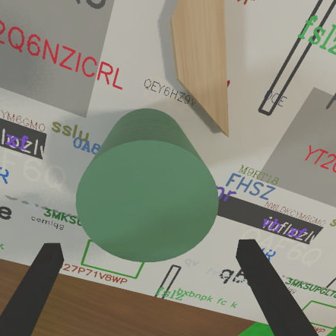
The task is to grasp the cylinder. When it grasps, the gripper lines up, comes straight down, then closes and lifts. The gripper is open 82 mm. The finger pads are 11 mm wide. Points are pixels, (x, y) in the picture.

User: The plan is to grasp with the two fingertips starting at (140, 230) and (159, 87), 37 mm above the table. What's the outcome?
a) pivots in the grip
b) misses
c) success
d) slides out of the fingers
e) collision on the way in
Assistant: c
